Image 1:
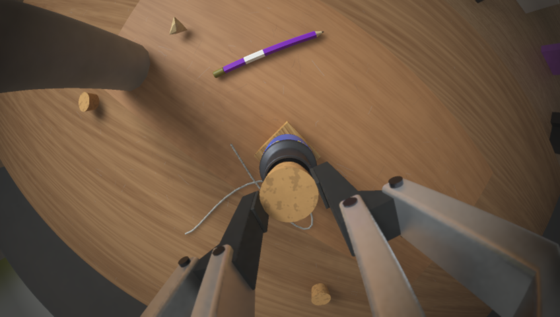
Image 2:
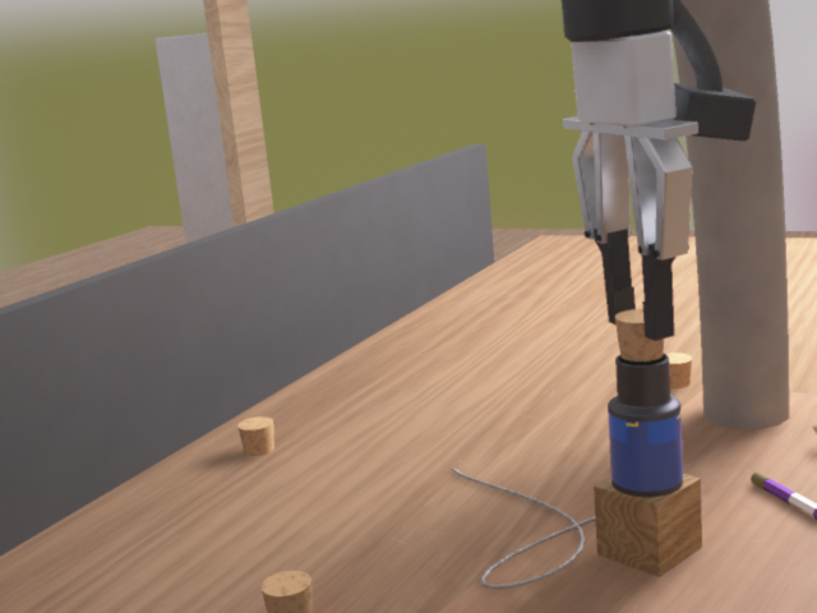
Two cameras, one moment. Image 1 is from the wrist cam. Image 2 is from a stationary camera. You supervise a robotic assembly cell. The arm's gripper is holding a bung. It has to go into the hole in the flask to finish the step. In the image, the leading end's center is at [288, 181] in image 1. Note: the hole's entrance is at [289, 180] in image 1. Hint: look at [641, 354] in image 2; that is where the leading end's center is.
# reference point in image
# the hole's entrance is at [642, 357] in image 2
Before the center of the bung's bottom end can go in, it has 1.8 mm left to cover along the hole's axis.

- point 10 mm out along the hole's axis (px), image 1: [289, 185]
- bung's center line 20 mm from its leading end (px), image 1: [289, 193]
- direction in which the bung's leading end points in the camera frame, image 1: [0.02, -0.19, 0.98]
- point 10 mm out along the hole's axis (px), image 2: [641, 341]
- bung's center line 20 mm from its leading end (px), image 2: [640, 322]
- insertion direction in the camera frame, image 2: [0.09, 0.96, 0.26]
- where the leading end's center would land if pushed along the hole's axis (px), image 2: [641, 357]
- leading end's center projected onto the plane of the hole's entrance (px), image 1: [288, 180]
